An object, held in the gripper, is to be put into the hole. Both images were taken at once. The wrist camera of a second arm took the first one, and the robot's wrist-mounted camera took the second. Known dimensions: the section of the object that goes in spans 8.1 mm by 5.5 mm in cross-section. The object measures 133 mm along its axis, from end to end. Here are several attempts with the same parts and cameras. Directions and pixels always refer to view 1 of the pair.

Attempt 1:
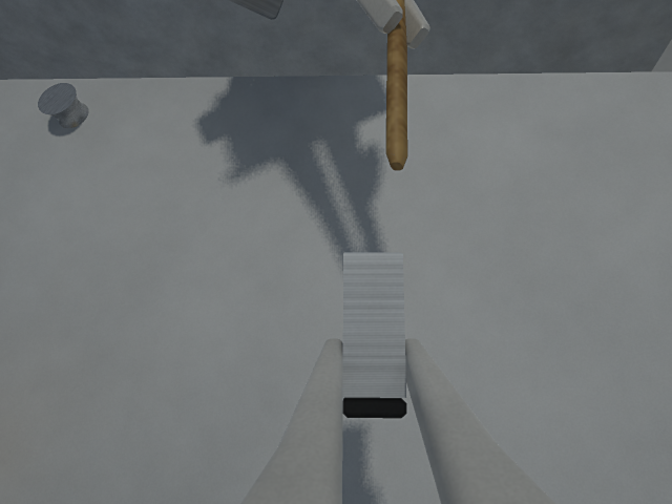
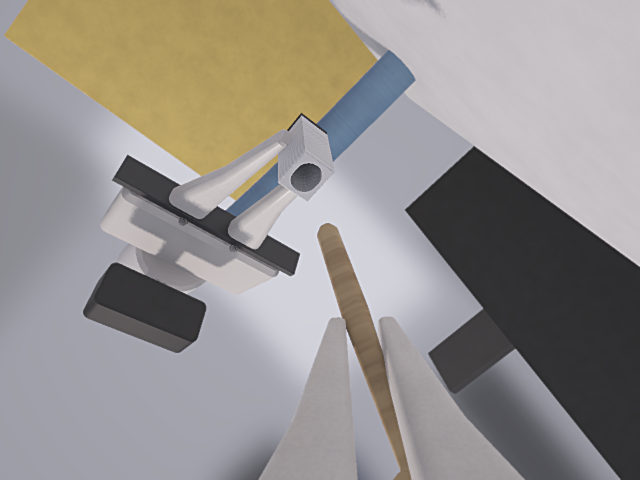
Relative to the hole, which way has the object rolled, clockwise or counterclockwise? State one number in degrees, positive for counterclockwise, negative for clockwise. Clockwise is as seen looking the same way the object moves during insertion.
-25

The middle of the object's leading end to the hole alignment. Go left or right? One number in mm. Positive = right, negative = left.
-7.5

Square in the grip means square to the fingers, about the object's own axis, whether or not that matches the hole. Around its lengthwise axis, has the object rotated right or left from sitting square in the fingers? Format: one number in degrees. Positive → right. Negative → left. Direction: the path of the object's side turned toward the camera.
24
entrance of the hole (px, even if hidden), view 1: (371, 260)
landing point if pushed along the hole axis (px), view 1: (398, 259)
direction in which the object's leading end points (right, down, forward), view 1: [-0.04, 0.94, -0.35]
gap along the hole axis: 27.9 mm

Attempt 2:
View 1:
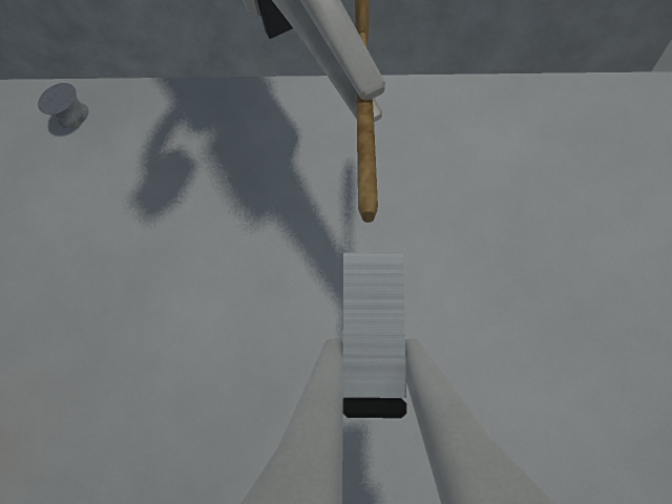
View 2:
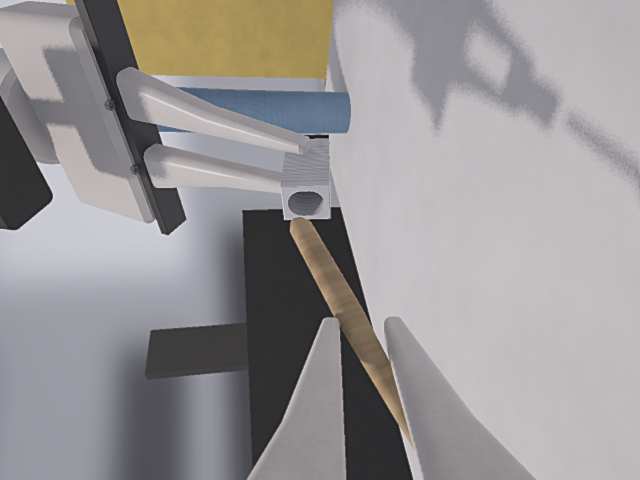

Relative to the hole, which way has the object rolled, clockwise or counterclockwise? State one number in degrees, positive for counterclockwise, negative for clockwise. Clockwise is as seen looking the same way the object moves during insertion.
-2

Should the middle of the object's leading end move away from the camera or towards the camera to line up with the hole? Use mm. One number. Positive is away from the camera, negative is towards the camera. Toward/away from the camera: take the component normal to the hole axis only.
2.7

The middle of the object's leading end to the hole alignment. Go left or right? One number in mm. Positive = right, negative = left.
0.9

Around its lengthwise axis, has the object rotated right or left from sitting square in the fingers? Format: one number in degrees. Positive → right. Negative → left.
-1
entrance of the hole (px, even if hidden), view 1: (371, 260)
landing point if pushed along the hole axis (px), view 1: (368, 257)
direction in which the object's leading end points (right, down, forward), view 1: [-0.01, 0.82, -0.58]
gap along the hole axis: 11.7 mm

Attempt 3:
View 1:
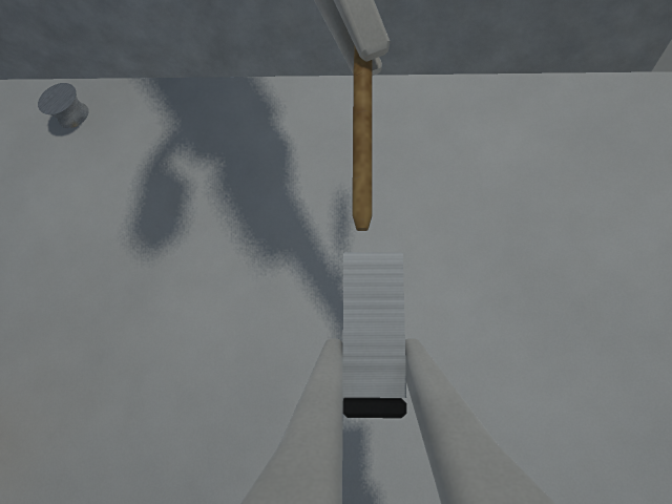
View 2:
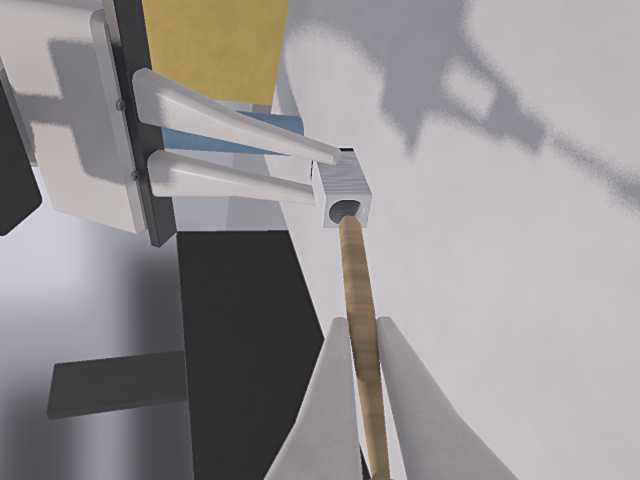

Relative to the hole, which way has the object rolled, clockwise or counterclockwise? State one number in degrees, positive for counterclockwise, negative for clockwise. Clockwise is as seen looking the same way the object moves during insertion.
-2

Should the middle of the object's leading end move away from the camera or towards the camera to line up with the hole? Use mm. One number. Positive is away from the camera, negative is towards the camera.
1.0

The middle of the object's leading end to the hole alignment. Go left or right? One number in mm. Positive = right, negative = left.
2.6

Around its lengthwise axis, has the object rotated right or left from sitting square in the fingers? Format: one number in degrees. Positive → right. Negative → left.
-9
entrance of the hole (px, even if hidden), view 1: (371, 260)
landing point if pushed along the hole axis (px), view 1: (362, 259)
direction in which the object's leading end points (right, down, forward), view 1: [-0.01, 0.99, -0.14]
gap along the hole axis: 8.6 mm
